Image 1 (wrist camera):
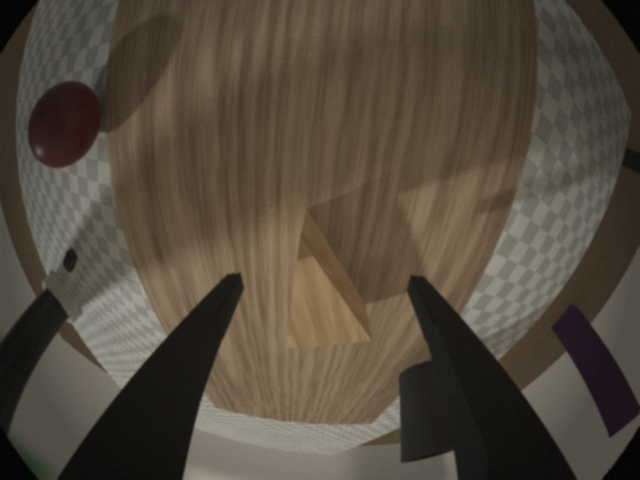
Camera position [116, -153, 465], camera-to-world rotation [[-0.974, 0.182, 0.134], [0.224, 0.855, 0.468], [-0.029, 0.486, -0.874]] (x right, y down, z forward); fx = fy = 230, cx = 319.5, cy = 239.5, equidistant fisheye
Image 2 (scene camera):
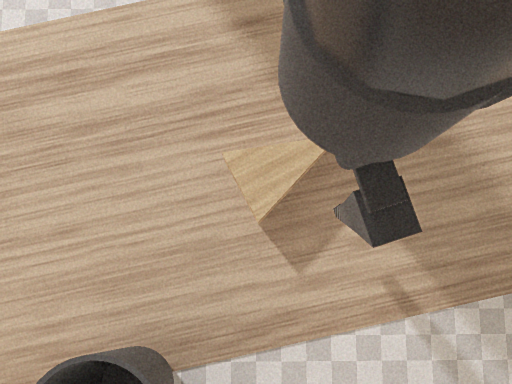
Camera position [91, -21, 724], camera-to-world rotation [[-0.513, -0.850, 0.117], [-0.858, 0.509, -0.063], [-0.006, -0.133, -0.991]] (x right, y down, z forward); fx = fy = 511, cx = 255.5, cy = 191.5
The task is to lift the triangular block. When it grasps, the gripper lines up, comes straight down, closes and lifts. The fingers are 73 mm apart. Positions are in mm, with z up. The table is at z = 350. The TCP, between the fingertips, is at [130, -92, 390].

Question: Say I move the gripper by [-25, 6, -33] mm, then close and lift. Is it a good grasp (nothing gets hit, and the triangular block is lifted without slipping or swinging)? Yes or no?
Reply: No

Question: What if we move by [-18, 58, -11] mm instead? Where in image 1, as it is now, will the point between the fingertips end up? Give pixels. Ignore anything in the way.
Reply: [374, 335]

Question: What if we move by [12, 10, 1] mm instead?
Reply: [304, 304]

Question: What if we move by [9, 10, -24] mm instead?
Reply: [313, 271]

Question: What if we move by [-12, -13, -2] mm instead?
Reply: [348, 249]

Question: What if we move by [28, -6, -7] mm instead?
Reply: [263, 272]

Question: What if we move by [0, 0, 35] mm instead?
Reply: [324, 352]
